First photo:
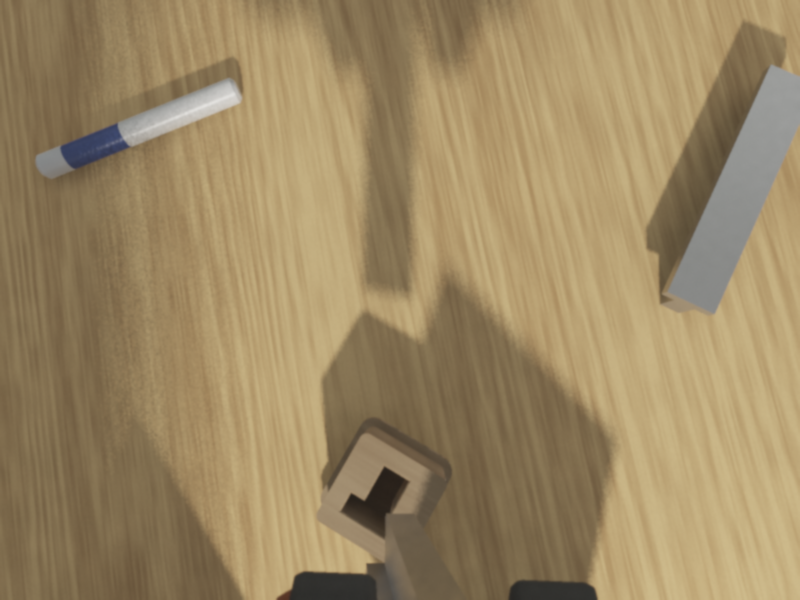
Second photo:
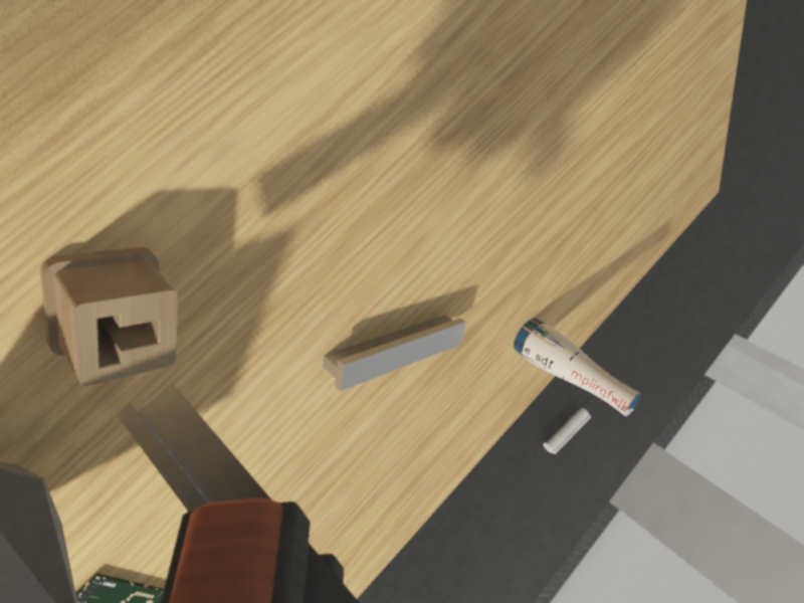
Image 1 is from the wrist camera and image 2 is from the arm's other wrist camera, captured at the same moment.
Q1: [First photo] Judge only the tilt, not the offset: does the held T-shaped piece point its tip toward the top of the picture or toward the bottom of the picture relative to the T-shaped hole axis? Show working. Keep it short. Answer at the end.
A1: Tip at (399, 547)
20 mm back along its center line: (411, 581)
If it were straight, that would be at (393, 589)
The difference has a component of 7.6 px toward the top of the picture
At about 7.07 px/mm, that's 7.6 / 7.07 = 1.1 mm
Its back end leans asin(1.1 / 20) = 3° that way, so its tip points toward the bottom of the picture
Final answer: Down
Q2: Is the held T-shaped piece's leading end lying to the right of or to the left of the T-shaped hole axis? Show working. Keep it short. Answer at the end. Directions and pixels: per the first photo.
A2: Tip at (399, 547), T-shaped hole at (381, 500)
Gap along the axis ≈ 18.9 mm
Pushed straight in, it lands at (402, 520)
Its miss has a component of 21.0 px right
Scale that way ≈ 4.58 px/mm
Offset = 21.0 / 4.58 = 4.6 mm
Final answer: Right
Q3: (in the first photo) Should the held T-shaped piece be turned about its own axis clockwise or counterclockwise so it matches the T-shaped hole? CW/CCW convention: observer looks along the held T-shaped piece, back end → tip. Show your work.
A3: Across its tip, its midline runs from (366, 547) to (431, 547)
Matched to the T-shaped hole, that would run from (370, 531) to (427, 564)
So it's rolled about 29° counterclockwise
Final answer: Clockwise
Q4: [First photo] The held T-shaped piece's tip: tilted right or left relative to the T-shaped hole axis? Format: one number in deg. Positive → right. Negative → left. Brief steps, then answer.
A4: Tip at (399, 547)
20 mm back along its center line: (411, 581)
If it were straight, that would be at (393, 589)
The difference has a component of 17.7 px right
At about 6.7 px/mm, that's 17.7 / 6.7 = 2.6 mm
Its back end leans asin(2.6 / 20) = 7° that way, so its tip points left
Final answer: -7
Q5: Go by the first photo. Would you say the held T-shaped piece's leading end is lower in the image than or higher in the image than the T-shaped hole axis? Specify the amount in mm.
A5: 4.3 mm lower
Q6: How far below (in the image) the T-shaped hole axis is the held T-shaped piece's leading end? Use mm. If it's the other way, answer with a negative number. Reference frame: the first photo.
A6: 4.3
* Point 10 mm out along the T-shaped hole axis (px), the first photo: (378, 511)
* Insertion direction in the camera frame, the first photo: [0.04, 0.13, 0.99]
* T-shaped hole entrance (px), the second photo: (129, 337)
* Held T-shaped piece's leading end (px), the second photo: (154, 407)
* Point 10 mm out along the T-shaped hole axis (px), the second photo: (145, 360)
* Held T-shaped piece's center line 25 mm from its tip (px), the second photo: (217, 487)
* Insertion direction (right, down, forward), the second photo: [-0.64, -0.47, 0.60]
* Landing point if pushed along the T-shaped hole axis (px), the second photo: (123, 360)
